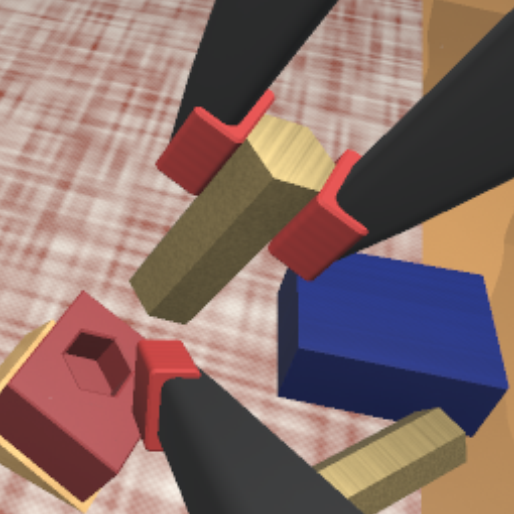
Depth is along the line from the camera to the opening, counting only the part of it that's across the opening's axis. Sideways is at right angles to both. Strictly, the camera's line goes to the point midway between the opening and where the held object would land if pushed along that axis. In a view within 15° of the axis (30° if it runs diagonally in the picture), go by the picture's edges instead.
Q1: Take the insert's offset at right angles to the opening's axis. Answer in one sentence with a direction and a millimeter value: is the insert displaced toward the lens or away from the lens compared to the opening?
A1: It is displaced 2.9 mm toward the lens.
